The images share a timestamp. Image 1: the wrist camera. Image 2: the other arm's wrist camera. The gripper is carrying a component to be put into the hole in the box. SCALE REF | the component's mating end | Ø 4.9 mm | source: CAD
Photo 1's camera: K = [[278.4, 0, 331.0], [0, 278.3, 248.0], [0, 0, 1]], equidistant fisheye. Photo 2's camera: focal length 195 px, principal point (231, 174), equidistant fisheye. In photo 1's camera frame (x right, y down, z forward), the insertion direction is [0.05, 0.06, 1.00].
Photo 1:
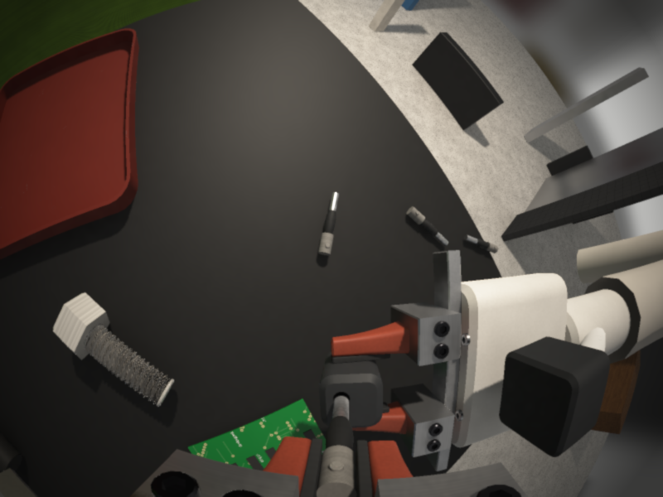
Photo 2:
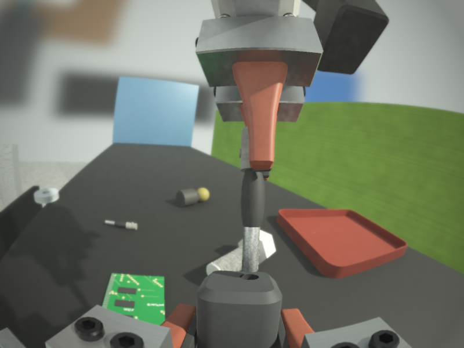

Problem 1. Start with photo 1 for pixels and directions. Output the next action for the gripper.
It's lined up and straight, so slide it straight in.
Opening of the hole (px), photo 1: (341, 399)
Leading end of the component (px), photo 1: (341, 401)
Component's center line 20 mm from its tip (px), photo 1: (339, 435)
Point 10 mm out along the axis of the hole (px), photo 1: (340, 413)
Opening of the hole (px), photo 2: (249, 276)
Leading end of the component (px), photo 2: (249, 270)
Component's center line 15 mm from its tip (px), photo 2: (252, 221)
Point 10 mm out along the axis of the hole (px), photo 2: (251, 244)
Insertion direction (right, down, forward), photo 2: [-0.04, 0.98, -0.19]
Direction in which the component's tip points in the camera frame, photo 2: [-0.04, 0.98, -0.19]
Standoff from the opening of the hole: 2 mm
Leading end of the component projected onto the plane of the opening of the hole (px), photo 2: (249, 276)
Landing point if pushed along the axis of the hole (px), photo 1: (341, 399)
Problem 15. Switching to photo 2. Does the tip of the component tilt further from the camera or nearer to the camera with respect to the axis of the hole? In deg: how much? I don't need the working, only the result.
0°
